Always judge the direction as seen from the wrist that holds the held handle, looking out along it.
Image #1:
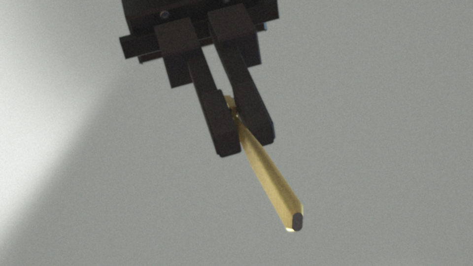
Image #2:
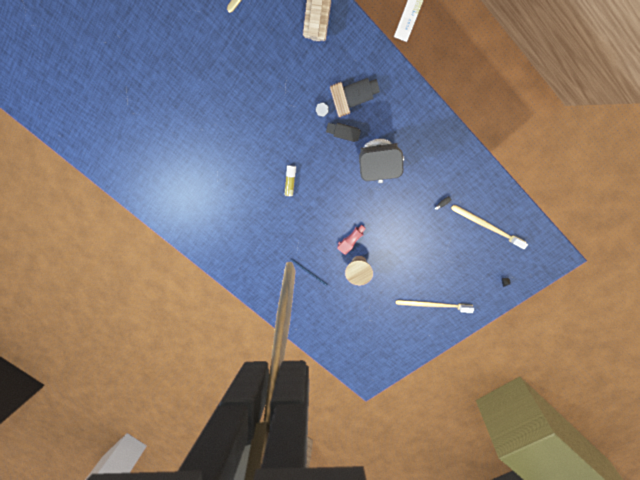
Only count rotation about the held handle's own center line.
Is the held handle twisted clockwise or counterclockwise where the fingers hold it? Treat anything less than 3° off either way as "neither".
counterclockwise
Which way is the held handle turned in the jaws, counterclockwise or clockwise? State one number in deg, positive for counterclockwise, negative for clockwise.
15
